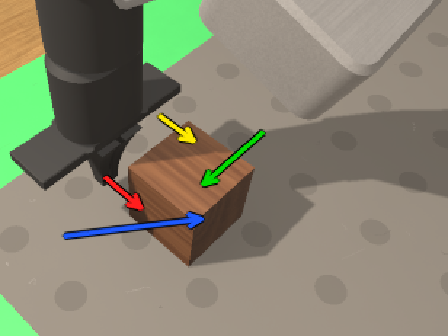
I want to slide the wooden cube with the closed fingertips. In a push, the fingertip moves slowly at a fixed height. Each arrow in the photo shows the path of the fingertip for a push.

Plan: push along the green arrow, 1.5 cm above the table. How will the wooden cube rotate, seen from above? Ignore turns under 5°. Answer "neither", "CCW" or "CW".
neither
